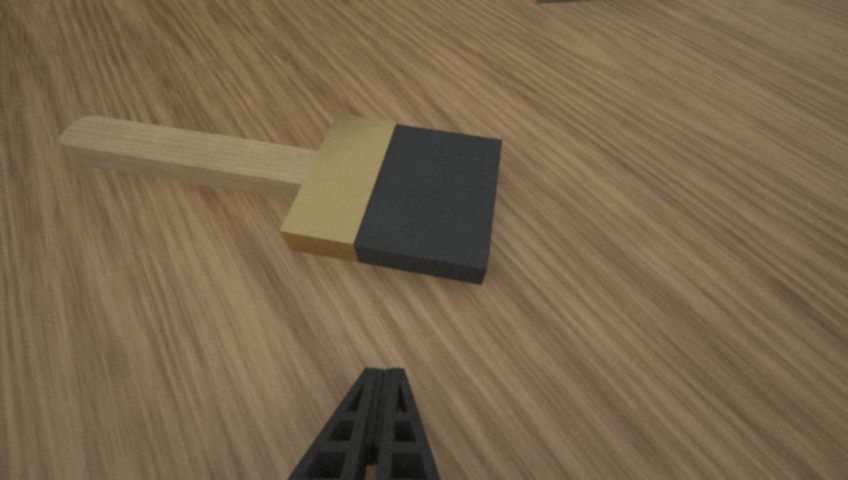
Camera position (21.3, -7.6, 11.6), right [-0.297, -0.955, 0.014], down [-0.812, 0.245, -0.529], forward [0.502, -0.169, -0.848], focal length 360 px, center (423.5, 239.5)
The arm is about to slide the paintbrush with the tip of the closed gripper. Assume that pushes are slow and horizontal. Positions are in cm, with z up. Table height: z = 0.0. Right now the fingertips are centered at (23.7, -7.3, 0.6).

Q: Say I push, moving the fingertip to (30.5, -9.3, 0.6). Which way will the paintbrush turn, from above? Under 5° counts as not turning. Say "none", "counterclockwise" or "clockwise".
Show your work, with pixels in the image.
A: The push goes from (384, 377) to (394, 187).
In the image, it goes mostly up.
The center of mass is at (327, 179).
The push's line passes right of the center of mass.
Pushing up, right of the center of mass, turns it counterclockwise.
Answer: counterclockwise
